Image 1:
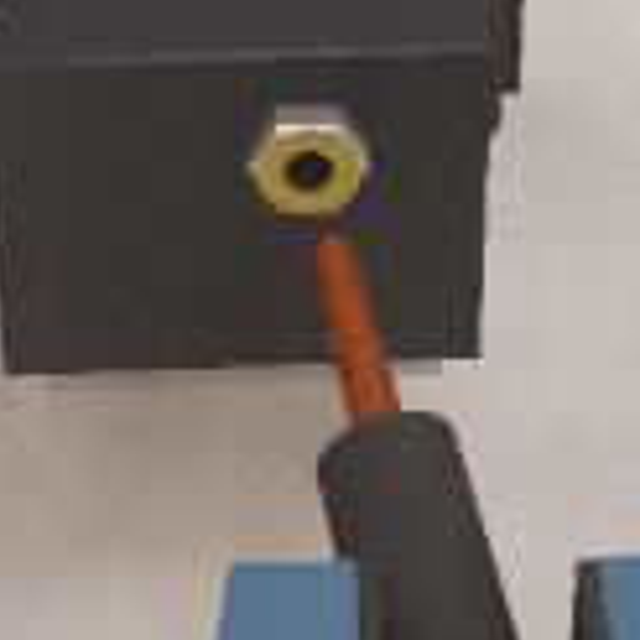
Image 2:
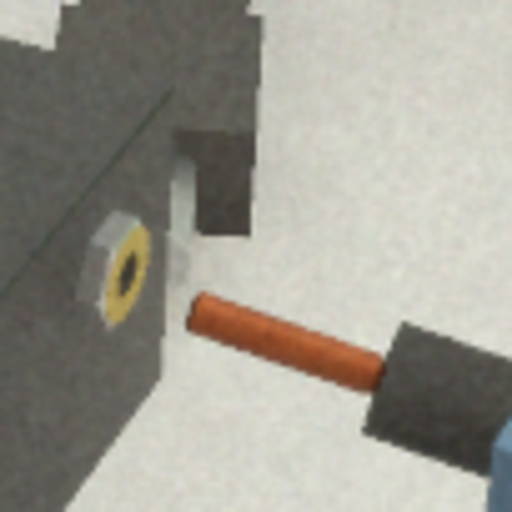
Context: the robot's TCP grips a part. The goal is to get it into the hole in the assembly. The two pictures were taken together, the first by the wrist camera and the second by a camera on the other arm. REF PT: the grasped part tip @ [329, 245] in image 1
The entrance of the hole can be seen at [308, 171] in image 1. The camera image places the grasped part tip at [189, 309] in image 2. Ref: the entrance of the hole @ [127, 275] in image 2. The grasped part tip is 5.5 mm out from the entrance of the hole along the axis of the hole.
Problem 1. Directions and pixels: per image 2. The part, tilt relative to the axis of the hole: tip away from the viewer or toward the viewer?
toward
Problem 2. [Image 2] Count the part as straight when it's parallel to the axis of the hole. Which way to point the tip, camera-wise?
Away from the camera.
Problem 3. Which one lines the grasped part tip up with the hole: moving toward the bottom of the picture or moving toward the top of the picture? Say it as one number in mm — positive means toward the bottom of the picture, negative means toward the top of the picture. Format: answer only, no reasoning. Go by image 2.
-1.3
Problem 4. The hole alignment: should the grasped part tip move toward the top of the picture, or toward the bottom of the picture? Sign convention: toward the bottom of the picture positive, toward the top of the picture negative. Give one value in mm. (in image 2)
-1.3
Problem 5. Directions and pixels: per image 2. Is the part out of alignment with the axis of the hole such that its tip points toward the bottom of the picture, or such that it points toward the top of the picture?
up
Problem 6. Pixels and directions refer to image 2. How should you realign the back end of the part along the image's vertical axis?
Tilt it up
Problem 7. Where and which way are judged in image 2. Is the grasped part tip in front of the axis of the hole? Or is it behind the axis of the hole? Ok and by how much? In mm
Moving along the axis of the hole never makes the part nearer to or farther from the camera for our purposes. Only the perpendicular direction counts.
3.0 mm behind
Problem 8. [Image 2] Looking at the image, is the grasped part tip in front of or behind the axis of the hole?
behind
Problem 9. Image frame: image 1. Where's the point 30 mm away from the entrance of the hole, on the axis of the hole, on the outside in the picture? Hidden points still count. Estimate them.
[327, 472]
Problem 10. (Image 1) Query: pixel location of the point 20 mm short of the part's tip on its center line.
[393, 479]
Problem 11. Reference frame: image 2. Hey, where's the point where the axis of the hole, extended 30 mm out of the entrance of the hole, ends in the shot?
[447, 373]
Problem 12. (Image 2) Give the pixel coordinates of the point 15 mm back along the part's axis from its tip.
[349, 366]
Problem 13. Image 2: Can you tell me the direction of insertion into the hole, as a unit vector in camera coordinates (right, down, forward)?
[-0.89, -0.29, 0.35]
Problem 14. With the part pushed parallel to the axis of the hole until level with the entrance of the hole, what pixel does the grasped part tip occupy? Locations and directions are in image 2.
[133, 292]
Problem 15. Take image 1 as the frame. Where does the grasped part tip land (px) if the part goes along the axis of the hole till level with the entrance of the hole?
[326, 198]
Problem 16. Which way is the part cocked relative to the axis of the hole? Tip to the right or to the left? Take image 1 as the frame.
left
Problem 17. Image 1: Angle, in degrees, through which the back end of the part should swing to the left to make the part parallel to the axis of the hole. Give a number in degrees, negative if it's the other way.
10
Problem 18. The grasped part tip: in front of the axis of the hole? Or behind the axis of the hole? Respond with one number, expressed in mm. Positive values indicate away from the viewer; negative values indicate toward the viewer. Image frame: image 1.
3.0
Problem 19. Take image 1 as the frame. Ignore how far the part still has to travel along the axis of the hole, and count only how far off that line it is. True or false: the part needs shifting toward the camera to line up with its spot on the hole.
True
